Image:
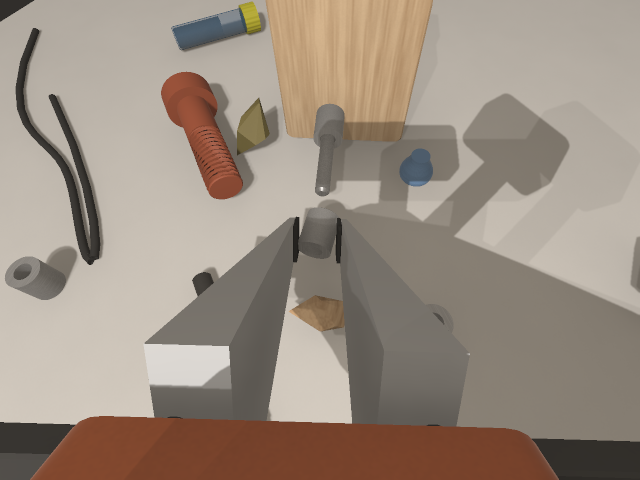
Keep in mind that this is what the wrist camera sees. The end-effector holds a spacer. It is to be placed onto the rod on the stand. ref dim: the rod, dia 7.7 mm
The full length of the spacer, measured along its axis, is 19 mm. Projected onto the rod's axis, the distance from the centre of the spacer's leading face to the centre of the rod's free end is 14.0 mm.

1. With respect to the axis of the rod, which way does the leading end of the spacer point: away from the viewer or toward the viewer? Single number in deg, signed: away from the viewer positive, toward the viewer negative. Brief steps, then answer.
If it were straight, the spacer would be seen about 59° from end-on
It's seen about 60° from end-on
Its tail end leans 60 - 59 = 1° away from the viewer, so its leading end points toward the viewer
So: -1

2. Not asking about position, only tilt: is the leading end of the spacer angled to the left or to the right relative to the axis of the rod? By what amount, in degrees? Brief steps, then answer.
Leading end at (323, 216)
10 mm back along its center line: (318, 234)
If it were straight, that would be at (322, 234)
The difference has a component of 3.5 px to the left
At about 2.1 px/mm, that's 3.5 / 2.1 = 1.7 mm
Its tail end leans asin(1.7 / 10) = 10° that way, so its leading end points to the right
So: 10° right
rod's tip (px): (321, 193)
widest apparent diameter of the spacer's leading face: 33 px
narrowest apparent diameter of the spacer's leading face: 17 px
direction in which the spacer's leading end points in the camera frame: [0.26, -0.86, 0.44]
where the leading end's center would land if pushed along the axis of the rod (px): (326, 193)
